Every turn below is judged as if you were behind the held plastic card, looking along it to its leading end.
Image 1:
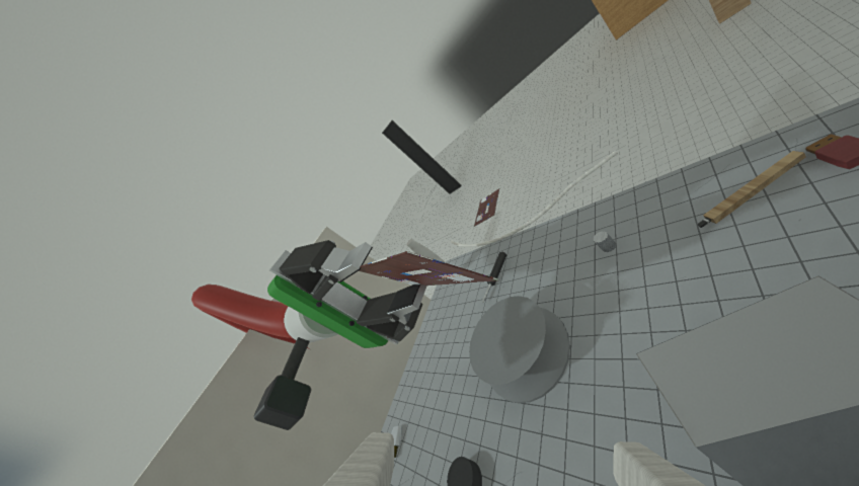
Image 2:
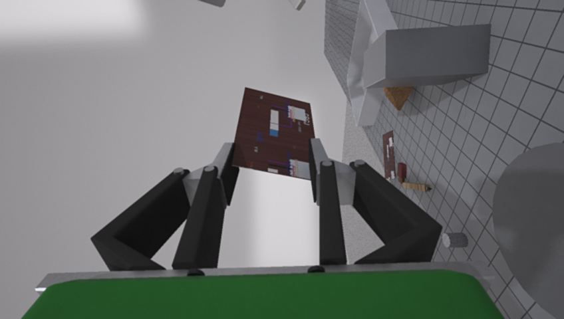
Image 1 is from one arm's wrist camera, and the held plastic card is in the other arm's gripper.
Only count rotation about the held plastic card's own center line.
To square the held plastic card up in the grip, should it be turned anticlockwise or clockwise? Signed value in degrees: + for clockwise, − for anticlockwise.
-19

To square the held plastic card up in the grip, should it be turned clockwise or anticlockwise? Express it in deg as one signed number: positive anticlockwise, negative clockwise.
19
